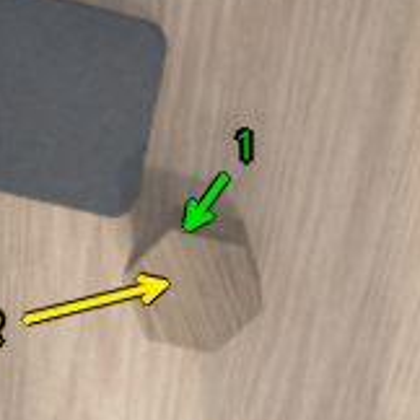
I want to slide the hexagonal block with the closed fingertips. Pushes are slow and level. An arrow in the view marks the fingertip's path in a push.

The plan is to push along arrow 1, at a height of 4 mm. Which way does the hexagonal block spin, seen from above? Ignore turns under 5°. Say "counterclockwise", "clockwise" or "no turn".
counterclockwise

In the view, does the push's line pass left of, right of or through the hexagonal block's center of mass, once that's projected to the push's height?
Left of it

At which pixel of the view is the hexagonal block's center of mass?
(194, 278)

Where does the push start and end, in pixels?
From (224, 177) to (189, 226)
